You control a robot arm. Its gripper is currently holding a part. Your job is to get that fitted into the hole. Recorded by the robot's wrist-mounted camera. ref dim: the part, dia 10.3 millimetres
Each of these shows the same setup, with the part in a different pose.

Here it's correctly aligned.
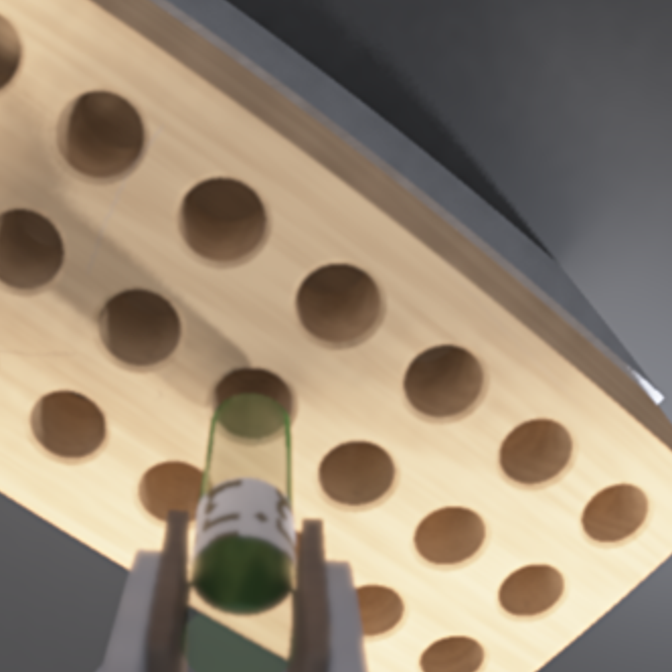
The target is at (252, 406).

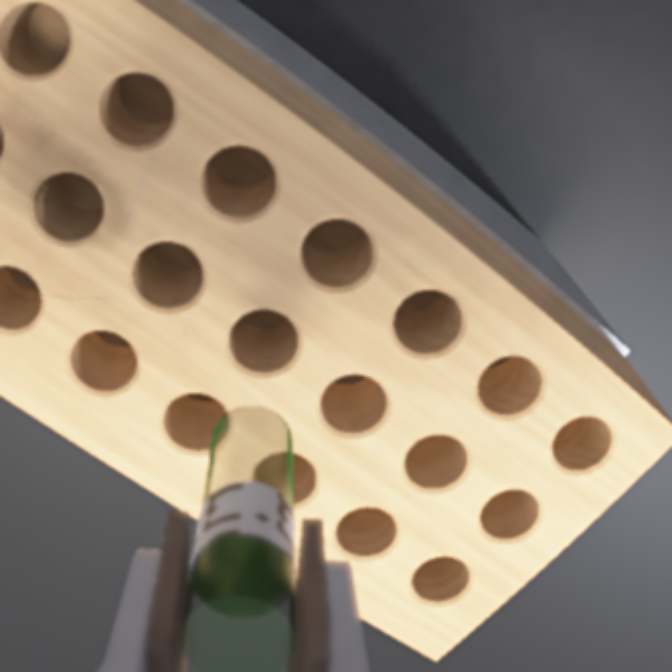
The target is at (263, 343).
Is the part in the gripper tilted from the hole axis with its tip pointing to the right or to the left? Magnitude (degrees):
0°
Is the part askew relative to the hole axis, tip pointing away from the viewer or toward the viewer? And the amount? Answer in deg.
3° away
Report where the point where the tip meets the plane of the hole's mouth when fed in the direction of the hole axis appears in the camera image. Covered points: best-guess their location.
(257, 350)

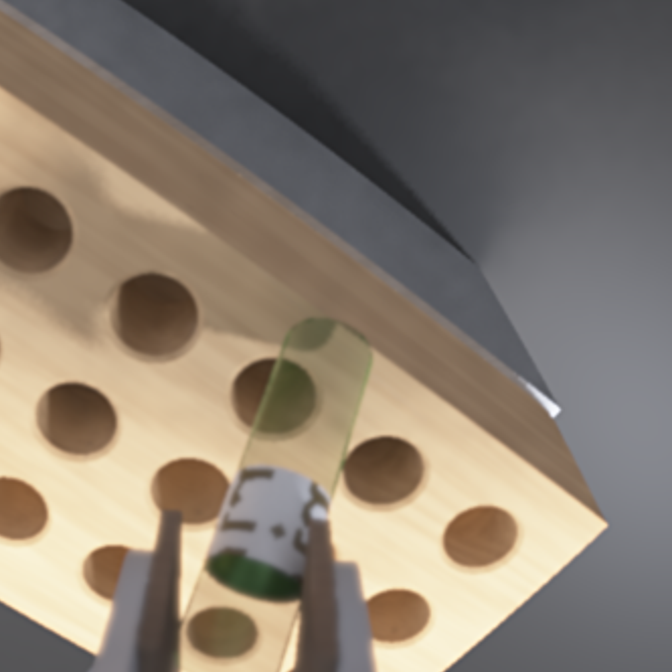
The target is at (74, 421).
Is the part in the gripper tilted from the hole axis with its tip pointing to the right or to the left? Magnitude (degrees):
11° right
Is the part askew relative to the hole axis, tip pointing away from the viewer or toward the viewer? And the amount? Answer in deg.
30° toward
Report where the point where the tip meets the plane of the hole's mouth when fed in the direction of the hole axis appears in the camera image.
(328, 329)

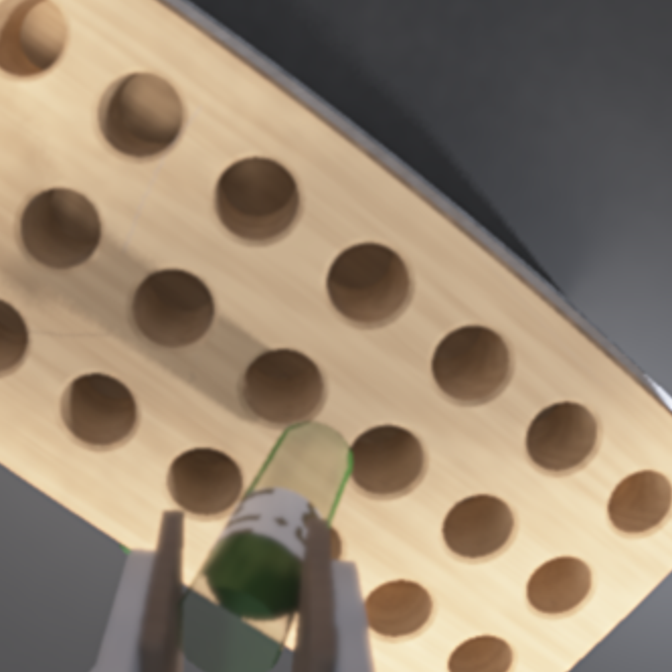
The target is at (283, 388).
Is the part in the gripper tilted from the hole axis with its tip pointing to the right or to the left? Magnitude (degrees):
13° right
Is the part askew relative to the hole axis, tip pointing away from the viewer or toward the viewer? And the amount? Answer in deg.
2° away
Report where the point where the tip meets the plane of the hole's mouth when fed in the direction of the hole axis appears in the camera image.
(311, 431)

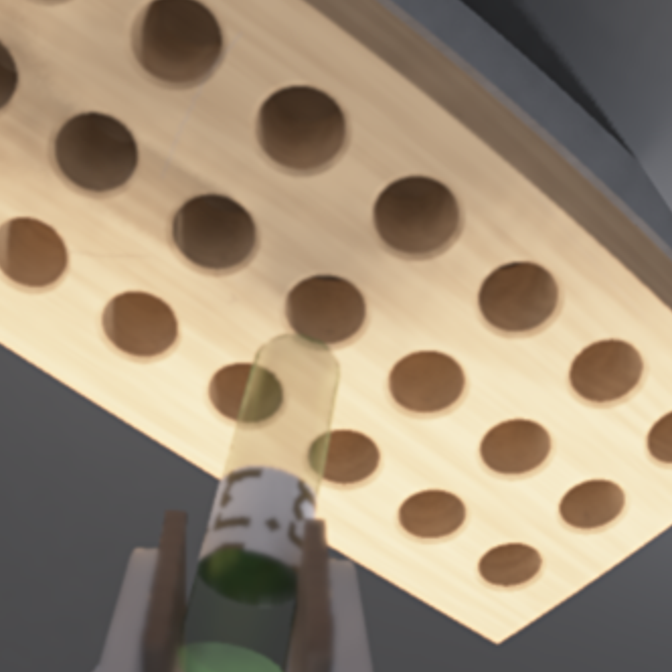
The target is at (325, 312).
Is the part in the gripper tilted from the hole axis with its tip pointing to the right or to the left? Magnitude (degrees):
4° right
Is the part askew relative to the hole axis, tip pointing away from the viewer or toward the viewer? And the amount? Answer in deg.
10° toward
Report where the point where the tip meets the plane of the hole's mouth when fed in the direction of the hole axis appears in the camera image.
(304, 305)

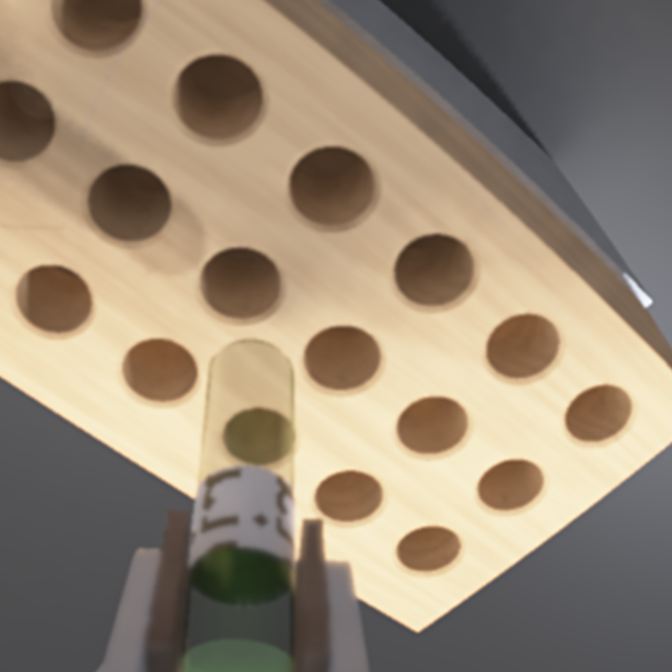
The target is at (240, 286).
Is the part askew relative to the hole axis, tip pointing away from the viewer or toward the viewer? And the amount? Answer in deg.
9° toward
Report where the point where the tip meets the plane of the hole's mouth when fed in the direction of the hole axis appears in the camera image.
(254, 312)
